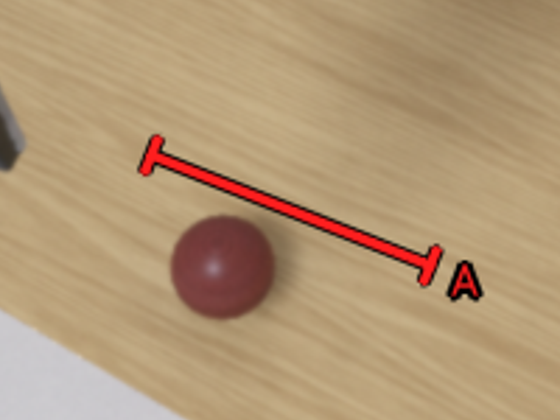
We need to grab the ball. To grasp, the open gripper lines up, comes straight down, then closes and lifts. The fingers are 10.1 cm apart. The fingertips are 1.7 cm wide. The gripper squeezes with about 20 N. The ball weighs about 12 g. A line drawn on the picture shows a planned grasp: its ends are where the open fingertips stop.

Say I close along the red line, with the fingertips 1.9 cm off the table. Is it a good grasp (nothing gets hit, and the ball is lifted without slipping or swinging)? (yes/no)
no
